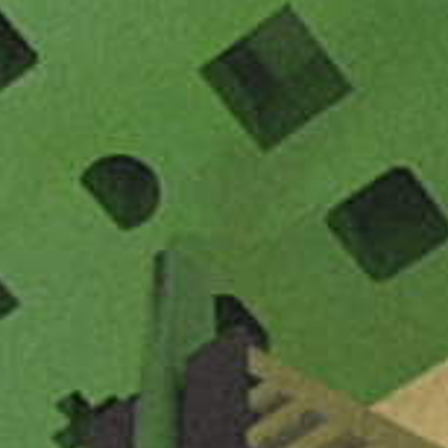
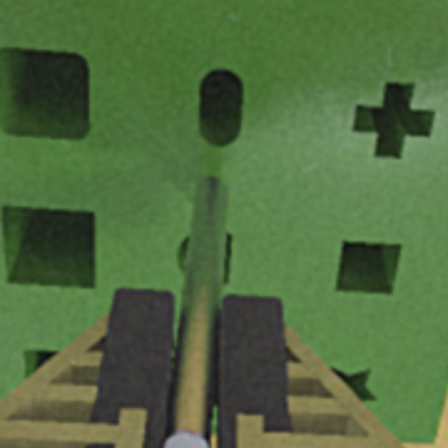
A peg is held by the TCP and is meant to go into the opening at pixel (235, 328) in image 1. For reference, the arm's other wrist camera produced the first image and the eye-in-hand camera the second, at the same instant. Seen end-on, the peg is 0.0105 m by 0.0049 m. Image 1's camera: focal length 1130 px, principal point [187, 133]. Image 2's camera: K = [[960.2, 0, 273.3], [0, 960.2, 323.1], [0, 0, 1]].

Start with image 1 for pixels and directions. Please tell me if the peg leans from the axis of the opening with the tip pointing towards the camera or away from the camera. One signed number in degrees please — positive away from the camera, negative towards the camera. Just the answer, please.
+3
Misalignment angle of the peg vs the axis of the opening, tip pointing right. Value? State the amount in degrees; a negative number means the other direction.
0
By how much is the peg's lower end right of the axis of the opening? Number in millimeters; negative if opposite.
-6.9
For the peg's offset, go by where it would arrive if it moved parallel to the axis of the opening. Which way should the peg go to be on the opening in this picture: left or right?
right
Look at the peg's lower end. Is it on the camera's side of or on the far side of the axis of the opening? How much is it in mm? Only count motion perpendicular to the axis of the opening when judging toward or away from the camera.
10.6 mm to the camera's side
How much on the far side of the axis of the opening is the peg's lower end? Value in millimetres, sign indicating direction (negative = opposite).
-10.6
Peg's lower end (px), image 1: [181, 282]
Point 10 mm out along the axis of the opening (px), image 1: [238, 367]
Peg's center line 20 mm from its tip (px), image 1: [180, 356]
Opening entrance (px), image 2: [220, 108]
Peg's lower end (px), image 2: [211, 207]
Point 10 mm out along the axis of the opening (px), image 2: [219, 137]
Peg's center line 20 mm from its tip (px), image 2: [203, 285]
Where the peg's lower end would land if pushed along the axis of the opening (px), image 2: [212, 186]
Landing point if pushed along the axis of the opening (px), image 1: [181, 260]
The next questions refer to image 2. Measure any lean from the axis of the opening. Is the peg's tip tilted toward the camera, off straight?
Yes.
